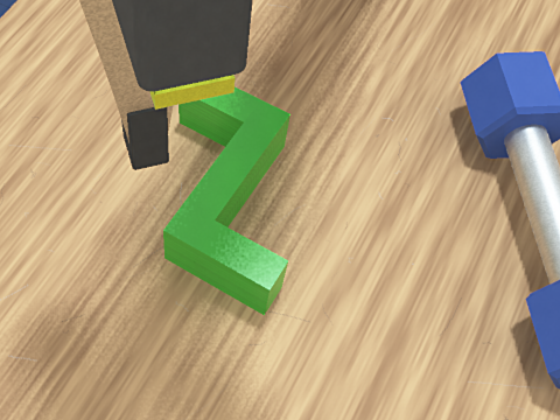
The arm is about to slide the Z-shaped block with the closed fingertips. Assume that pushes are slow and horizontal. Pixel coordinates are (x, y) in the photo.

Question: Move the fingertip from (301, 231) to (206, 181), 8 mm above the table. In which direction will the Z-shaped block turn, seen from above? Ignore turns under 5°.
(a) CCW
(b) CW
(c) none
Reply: c
